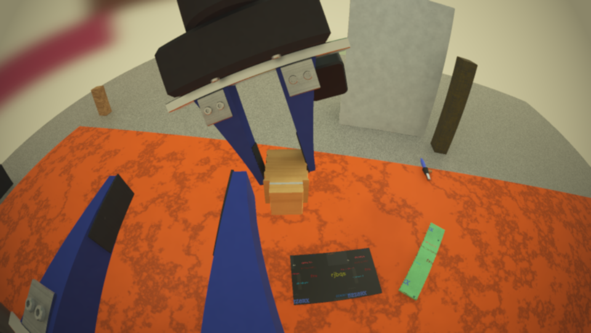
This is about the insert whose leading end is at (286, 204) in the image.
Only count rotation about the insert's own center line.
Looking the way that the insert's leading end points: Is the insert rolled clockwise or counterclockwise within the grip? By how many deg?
counterclockwise, 18°
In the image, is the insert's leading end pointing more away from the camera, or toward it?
toward
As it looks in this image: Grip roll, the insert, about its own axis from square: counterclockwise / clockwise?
clockwise
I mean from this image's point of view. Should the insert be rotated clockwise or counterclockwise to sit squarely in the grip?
counterclockwise
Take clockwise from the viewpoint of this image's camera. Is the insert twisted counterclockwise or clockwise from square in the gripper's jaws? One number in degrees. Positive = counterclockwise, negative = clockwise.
-18
